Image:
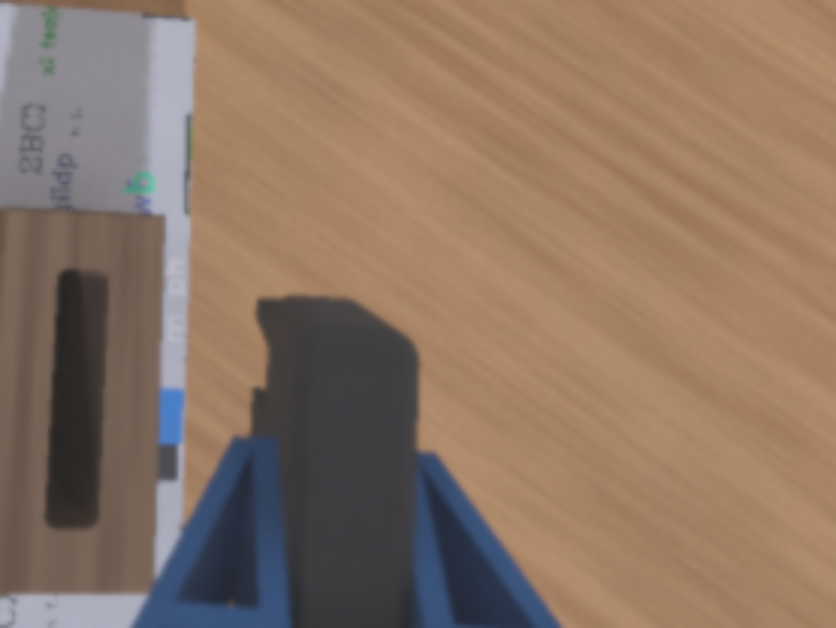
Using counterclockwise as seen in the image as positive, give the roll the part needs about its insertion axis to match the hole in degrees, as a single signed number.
2
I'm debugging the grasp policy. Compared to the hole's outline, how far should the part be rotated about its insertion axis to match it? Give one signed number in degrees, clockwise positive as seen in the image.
-2°
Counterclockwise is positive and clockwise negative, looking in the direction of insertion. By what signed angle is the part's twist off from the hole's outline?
-2°
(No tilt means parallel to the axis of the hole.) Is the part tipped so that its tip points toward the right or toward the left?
Its tip points toward the right.
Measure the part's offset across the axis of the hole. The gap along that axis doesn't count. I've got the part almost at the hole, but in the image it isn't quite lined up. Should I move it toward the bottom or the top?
top
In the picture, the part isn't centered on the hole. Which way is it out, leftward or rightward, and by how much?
Rightward, 17 mm
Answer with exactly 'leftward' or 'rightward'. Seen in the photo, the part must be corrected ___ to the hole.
leftward
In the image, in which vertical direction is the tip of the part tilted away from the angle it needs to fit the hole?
Up
